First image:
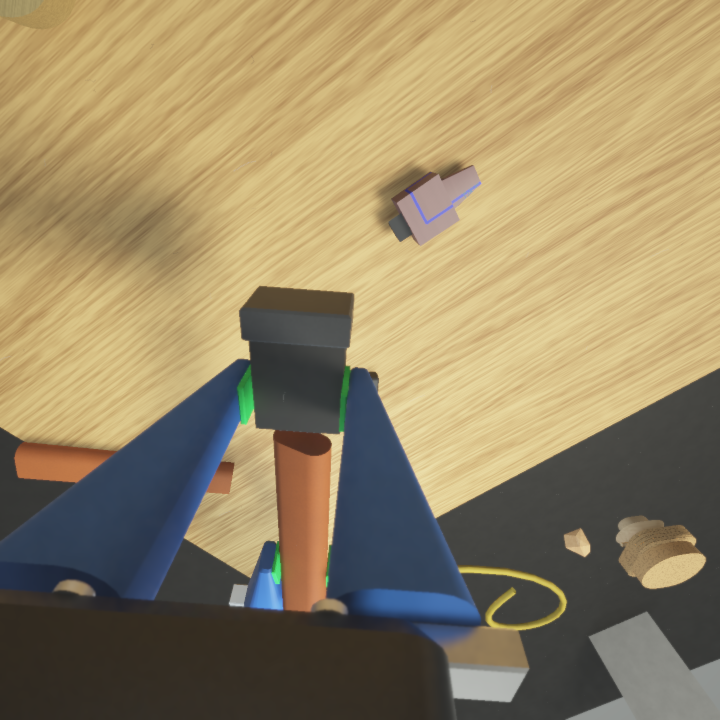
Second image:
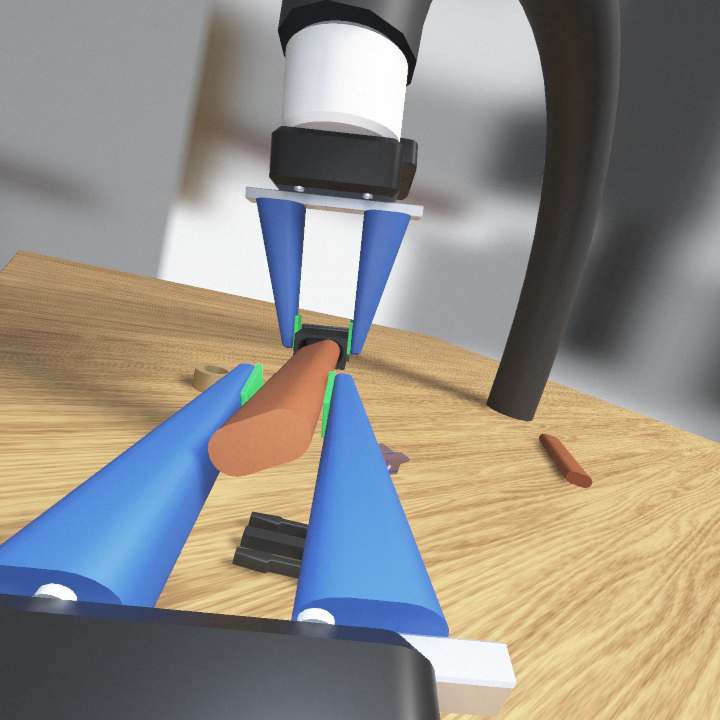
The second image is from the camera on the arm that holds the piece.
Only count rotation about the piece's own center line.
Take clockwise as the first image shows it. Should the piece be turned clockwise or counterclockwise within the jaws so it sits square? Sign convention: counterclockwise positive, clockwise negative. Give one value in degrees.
+25

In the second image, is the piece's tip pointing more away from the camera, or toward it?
away

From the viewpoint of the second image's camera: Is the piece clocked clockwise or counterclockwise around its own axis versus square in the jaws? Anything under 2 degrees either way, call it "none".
counterclockwise
